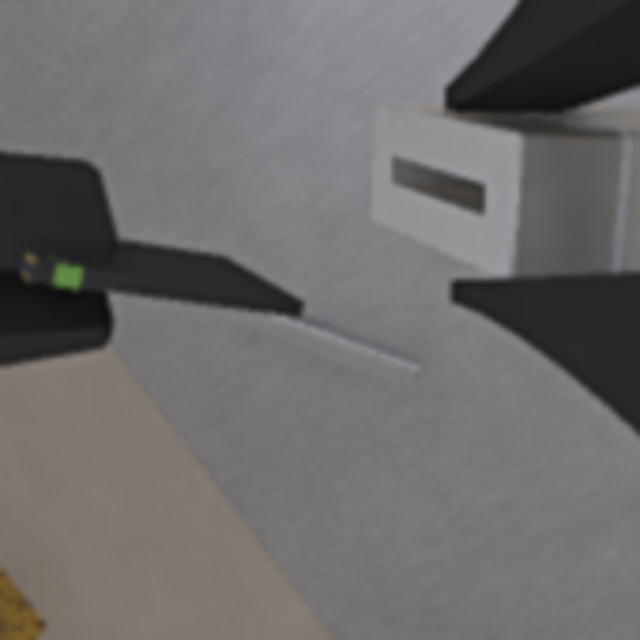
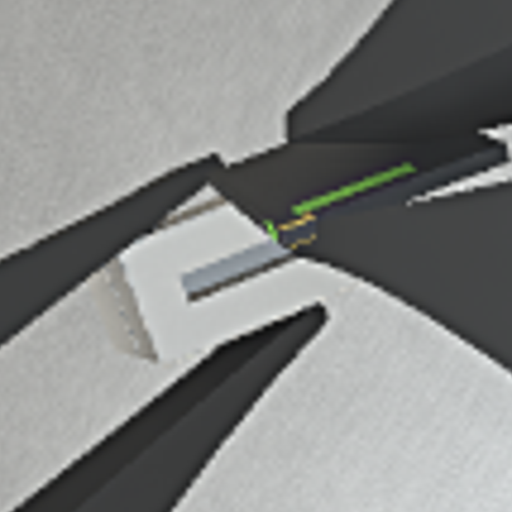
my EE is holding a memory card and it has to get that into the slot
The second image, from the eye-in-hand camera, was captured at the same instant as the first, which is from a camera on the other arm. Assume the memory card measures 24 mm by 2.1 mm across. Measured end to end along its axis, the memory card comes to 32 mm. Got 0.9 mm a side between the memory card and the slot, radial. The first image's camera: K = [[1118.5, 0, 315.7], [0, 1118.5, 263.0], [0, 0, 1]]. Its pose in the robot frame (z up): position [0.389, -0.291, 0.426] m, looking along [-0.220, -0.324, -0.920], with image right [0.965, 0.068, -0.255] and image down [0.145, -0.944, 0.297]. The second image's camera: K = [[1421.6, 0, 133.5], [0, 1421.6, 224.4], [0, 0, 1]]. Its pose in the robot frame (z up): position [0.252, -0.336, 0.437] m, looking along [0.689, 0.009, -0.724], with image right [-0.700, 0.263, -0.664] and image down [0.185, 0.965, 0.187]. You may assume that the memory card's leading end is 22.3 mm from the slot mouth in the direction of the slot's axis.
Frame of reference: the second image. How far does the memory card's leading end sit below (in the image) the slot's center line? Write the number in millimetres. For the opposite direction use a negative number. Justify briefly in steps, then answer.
Leading end at [303, 145], slot at [271, 254]
Gap along the axis ≈ 22.3 mm
Pushed straight in, it lands at [253, 160]
Its miss has a component of 94.9 px toward the top of the picture
Scale that way ≈ 7.48 px/mm
Offset = 94.9 / 7.48 = 12.7 mm
So: -12.7

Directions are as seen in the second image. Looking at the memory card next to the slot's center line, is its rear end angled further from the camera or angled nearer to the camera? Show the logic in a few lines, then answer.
Leading end at [303, 145]
30 mm back along its center line: [389, 191]
If it were straight, that would be at [394, 115]
The difference has a component of 15.3 px nearer to the camera
At about 9.69 px/mm, that's 15.3 / 9.69 = 1.6 mm
Its rear end leans asin(1.6 / 30) = 3° that way, so its leading end points further from the camera
So: Nearer

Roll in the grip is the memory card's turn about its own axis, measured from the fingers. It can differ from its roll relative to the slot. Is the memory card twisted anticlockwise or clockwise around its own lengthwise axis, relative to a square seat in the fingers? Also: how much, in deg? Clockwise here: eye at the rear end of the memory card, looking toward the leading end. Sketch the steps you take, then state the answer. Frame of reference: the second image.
Across its leading end, its midline runs from [209, 180] to [395, 109]
Square in the fingers, that would run from [204, 145] to [399, 144]
So it's rolled about 20° anticlockwise
So: Anticlockwise, 20°

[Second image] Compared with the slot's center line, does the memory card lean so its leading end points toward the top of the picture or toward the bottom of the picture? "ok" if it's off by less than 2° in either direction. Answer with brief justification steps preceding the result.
Leading end at [303, 145]
30 mm back along its center line: [389, 191]
If it were straight, that would be at [394, 115]
The difference has a component of 73.7 px toward the bottom of the picture
At about 10.22 px/mm, that's 73.7 / 10.22 = 7.2 mm
Its rear end leans asin(7.2 / 30) = 14° that way, so its leading end points toward the top of the picture
So: Up

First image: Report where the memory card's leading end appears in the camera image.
[261, 285]

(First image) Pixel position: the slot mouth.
[434, 183]

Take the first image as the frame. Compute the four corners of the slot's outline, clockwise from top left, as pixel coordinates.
[392, 155], [486, 184], [484, 216], [391, 182]

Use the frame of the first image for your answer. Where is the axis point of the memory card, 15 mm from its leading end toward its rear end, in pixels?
[149, 267]

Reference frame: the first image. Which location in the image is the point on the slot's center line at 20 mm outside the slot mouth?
[287, 188]

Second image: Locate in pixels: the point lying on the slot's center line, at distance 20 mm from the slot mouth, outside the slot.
[317, 250]

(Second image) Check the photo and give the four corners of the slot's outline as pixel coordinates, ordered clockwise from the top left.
[179, 276], [352, 205], [362, 232], [189, 303]

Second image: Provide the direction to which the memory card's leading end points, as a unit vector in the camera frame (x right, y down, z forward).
[-0.17, -0.21, 0.96]

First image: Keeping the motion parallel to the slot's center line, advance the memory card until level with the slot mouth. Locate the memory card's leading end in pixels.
[421, 274]

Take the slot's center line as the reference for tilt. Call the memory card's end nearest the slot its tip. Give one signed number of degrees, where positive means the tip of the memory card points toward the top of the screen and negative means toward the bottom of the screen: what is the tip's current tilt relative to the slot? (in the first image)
-12

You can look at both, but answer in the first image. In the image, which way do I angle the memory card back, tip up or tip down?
Tip up

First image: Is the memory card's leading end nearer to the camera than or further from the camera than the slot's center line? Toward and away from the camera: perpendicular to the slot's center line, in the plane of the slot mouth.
Further

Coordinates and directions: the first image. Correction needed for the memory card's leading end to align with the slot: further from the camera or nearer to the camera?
Nearer
